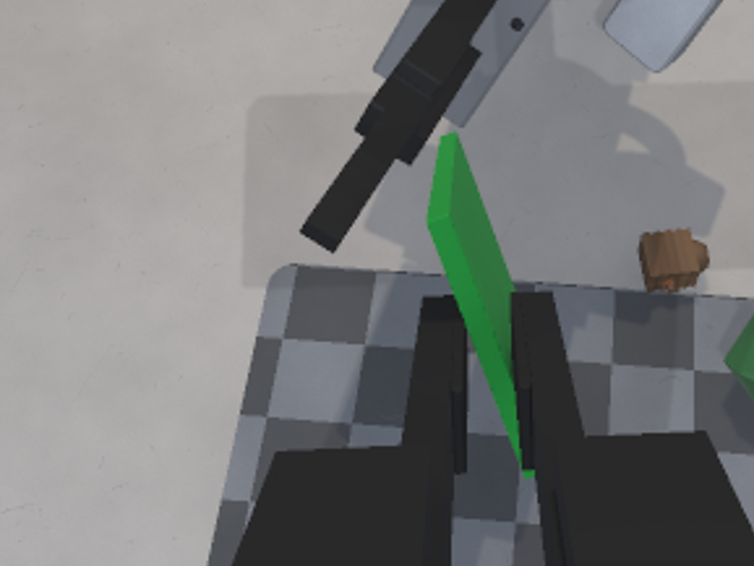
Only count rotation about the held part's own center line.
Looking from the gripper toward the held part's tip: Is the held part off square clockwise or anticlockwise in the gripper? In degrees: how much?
anticlockwise, 18°
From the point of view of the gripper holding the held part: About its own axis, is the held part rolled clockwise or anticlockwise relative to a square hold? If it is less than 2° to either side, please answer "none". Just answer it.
anticlockwise
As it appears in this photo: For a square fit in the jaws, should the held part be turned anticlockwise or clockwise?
clockwise
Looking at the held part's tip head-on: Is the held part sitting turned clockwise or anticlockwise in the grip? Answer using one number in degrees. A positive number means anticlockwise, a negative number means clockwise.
-18
